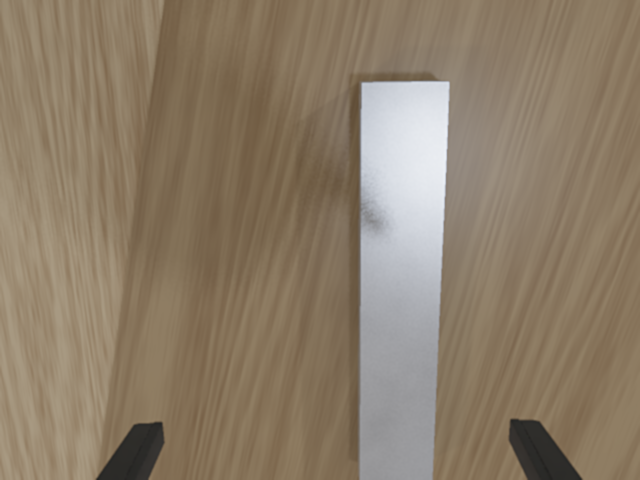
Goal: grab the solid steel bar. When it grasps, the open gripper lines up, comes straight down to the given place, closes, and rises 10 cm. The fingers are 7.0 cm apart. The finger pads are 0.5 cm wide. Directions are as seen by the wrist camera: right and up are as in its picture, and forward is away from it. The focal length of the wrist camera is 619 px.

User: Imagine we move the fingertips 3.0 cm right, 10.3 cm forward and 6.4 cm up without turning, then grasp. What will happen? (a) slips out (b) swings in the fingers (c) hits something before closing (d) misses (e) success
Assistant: b

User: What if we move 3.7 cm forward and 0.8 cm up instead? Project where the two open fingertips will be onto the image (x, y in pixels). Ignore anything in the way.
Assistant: (199, 357) and (465, 354)

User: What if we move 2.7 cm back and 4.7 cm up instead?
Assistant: (122, 189) and (560, 182)

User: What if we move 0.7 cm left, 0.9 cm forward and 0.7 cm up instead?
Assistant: (142, 388) and (463, 385)

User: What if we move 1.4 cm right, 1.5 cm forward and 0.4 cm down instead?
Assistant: (243, 429) and (551, 427)

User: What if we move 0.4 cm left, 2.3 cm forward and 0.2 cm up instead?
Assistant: (170, 393) and (461, 391)
